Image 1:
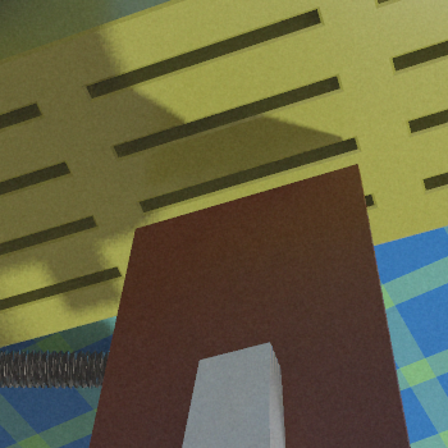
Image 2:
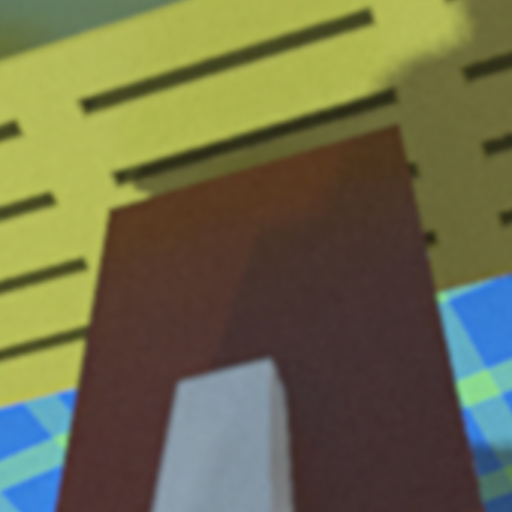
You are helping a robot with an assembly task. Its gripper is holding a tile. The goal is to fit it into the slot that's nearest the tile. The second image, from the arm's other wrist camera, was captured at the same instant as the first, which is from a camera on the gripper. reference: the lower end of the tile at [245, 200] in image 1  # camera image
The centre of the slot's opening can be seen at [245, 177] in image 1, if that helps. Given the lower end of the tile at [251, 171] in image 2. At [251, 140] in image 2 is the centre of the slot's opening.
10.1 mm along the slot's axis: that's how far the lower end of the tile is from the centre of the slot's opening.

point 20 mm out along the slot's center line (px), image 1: [244, 227]
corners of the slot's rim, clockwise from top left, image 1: [138, 203], [354, 138], [358, 150], [143, 214]
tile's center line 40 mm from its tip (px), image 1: [241, 320]
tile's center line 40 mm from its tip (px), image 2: [252, 326]
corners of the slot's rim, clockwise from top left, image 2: [111, 174], [393, 88], [398, 104], [117, 188]
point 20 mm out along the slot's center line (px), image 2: [251, 203]
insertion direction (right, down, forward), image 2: [0.03, -0.58, 0.81]
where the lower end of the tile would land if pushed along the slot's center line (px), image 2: [251, 140]
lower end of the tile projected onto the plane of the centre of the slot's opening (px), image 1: [245, 176]
